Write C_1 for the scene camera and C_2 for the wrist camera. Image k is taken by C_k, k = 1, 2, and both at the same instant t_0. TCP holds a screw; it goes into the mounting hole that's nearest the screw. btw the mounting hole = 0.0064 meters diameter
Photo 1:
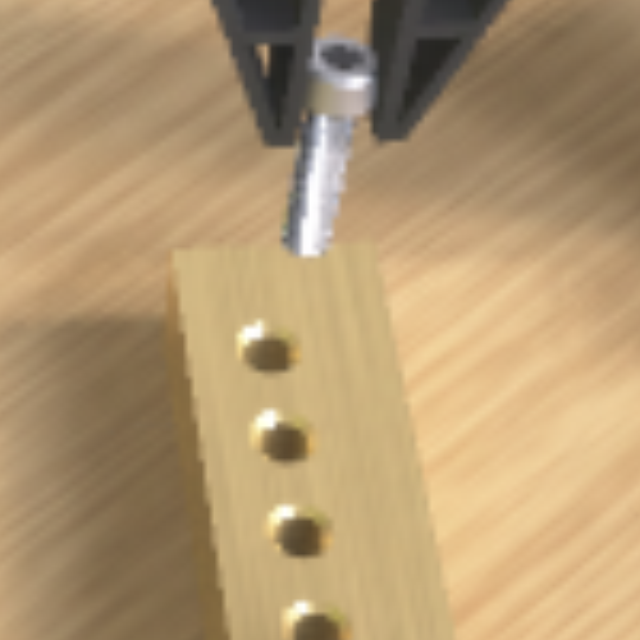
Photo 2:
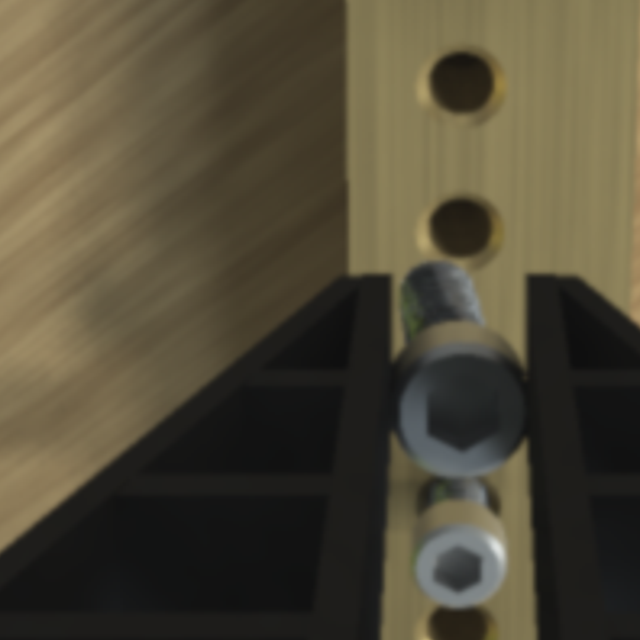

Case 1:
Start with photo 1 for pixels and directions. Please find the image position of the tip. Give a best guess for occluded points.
(304, 242)

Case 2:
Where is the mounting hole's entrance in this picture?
(284, 437)

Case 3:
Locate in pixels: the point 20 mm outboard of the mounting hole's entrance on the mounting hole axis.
(299, 337)

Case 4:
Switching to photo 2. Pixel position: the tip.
(436, 294)

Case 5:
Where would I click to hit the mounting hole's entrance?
(461, 86)

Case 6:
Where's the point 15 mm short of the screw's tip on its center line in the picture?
(449, 354)

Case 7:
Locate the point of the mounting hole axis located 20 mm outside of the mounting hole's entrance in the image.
(461, 161)

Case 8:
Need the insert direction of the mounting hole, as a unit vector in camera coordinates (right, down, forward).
[0.00, -0.30, 0.95]

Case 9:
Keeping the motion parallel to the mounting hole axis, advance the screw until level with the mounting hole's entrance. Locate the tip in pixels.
(440, 116)

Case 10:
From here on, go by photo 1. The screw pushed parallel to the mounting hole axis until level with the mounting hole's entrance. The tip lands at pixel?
(271, 456)

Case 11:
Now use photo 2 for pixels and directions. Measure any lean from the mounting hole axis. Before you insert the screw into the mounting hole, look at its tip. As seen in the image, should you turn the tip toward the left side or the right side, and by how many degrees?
The right side, 4 degrees

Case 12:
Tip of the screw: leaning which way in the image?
Left

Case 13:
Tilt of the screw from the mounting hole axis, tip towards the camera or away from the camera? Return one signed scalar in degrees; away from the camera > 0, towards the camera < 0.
8

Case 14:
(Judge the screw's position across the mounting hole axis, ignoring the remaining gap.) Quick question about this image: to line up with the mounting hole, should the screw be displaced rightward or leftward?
It should be displaced rightward.

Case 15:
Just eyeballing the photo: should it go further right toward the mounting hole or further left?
It should go further right.

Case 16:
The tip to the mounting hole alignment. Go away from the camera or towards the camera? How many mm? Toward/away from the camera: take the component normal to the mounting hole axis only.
3.0 mm towards

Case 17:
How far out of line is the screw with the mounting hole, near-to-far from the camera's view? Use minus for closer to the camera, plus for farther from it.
+3.0 mm

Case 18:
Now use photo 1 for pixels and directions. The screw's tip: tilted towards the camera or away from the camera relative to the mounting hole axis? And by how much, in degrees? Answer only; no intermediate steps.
9° towards
